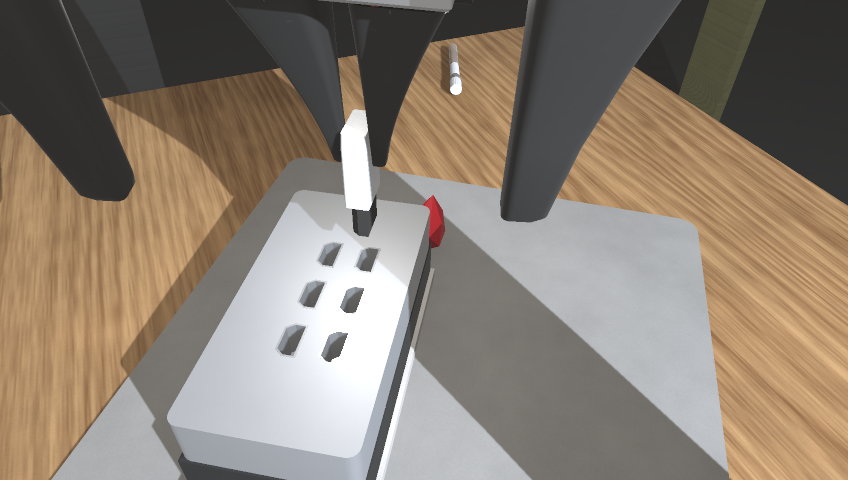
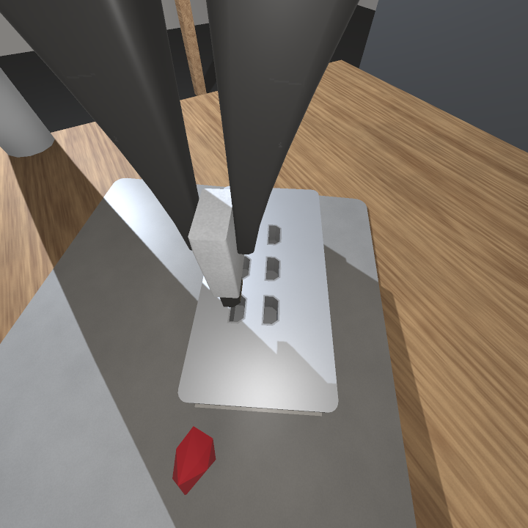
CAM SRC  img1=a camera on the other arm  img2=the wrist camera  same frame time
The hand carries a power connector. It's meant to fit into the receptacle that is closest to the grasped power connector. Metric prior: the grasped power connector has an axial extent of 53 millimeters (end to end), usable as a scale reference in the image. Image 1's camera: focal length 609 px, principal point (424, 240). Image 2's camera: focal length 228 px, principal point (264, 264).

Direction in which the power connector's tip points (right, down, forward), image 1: [-0.02, 0.75, 0.66]
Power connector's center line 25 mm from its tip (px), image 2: (226, 264)
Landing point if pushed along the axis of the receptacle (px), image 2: (237, 307)
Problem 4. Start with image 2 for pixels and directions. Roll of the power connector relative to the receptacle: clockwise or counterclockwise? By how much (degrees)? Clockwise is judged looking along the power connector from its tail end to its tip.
0°
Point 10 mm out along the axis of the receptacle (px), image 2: (236, 301)
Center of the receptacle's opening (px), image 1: (366, 259)
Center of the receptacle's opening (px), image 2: (237, 307)
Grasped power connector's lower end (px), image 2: (233, 291)
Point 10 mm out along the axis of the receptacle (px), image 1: (365, 243)
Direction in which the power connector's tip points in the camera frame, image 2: [0.00, 0.52, 0.85]
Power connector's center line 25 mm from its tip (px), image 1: (362, 180)
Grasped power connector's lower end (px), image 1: (364, 225)
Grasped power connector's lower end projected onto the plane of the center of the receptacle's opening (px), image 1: (366, 259)
